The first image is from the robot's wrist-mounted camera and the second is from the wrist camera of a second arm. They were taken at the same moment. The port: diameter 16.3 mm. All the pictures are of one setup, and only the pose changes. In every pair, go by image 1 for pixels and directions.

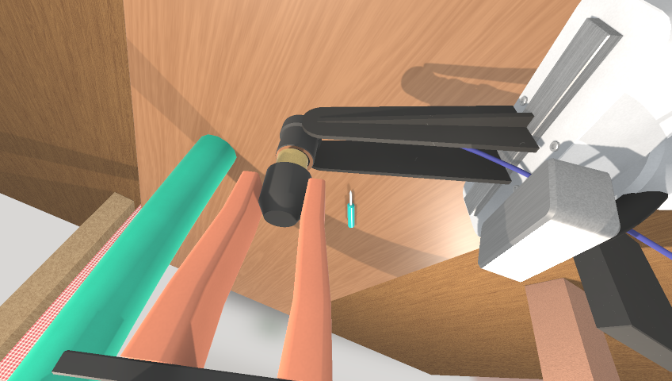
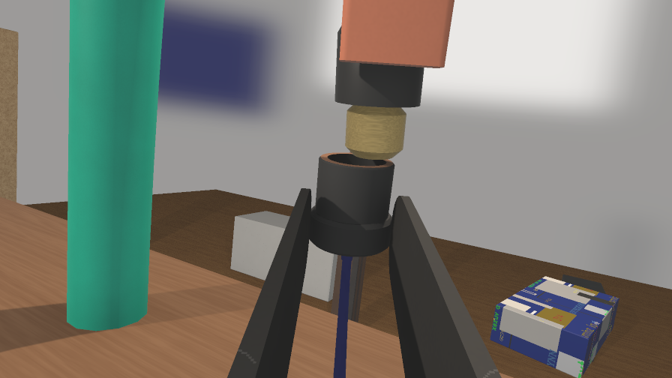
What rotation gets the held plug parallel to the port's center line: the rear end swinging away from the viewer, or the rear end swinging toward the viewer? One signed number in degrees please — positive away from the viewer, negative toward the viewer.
-2
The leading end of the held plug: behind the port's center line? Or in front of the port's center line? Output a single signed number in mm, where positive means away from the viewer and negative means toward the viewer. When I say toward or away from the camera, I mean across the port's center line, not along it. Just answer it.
-4
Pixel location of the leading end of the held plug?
(293, 156)
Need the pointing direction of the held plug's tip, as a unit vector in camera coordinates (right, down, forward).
[0.07, -0.81, 0.59]
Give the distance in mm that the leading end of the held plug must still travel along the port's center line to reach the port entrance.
2 mm

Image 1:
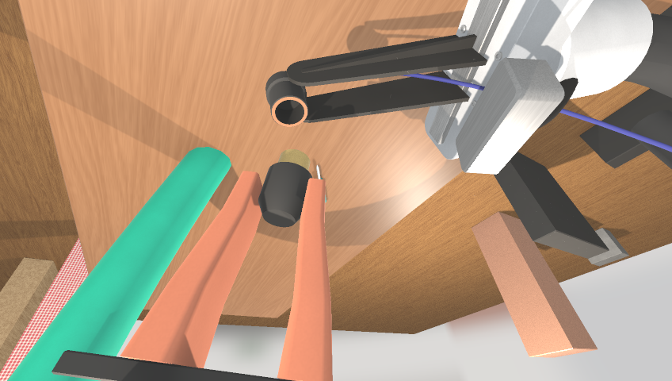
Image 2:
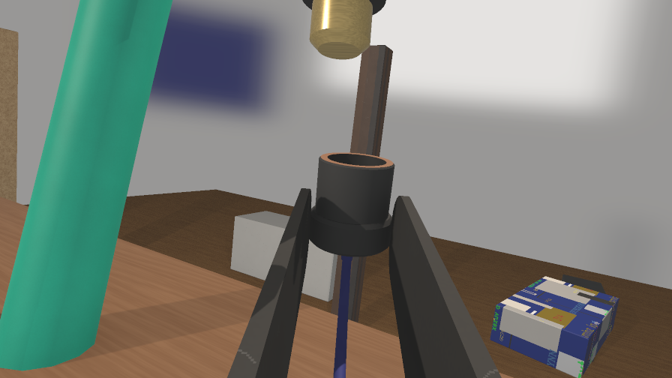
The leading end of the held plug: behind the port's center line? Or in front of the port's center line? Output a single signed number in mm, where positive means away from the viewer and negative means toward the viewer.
7
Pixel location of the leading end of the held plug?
(296, 156)
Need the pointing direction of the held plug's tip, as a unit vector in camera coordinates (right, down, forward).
[0.11, -0.79, 0.60]
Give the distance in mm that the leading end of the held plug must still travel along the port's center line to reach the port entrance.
28 mm
